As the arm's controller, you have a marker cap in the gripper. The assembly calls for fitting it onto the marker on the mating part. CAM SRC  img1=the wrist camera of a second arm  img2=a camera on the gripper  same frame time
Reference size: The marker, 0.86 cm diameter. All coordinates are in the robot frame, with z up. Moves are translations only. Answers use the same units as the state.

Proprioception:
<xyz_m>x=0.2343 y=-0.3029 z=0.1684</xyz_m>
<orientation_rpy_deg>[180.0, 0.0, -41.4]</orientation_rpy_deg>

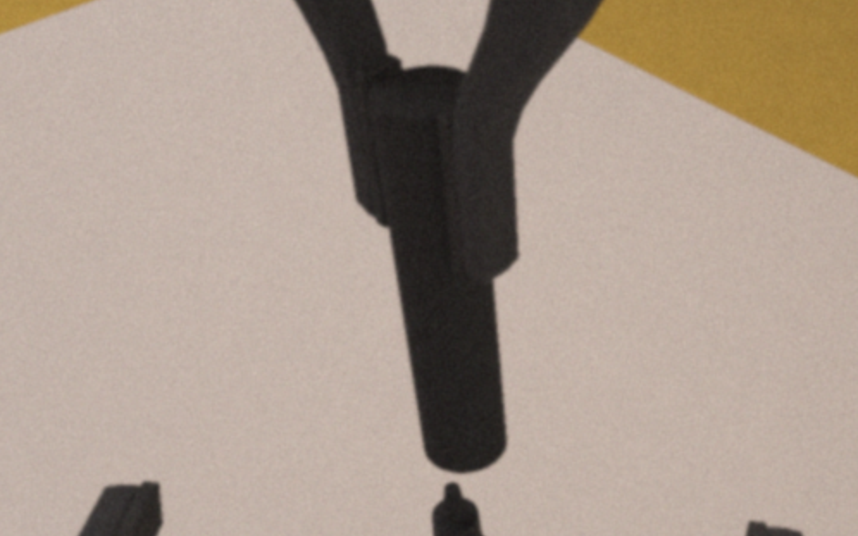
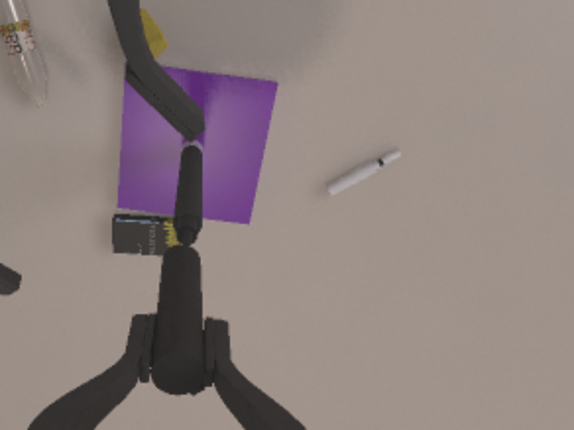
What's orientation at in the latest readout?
[180.0, 0.0, -41.4]
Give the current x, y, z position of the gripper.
x=0.2343 y=-0.3029 z=0.1684
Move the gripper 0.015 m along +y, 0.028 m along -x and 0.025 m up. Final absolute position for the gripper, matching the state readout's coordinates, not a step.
x=0.2063 y=-0.2879 z=0.1934
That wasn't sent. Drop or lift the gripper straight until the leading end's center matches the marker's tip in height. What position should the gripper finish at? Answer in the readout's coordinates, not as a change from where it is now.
x=0.2343 y=-0.3029 z=0.1597
